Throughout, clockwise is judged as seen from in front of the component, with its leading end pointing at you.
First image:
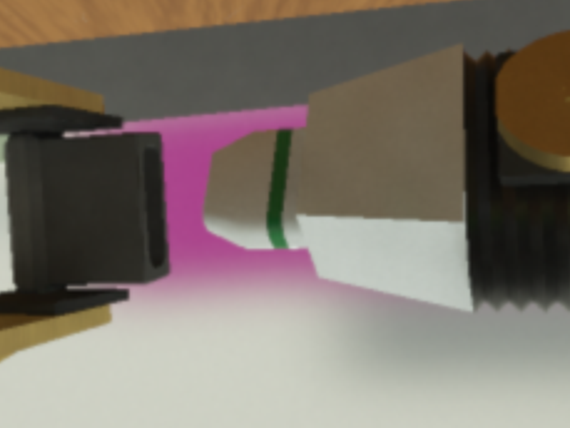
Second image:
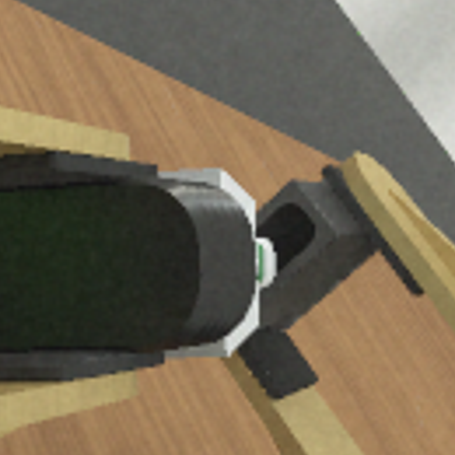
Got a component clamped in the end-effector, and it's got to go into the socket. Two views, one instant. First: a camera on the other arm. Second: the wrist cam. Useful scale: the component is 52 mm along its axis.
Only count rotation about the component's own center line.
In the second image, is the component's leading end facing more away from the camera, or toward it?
away
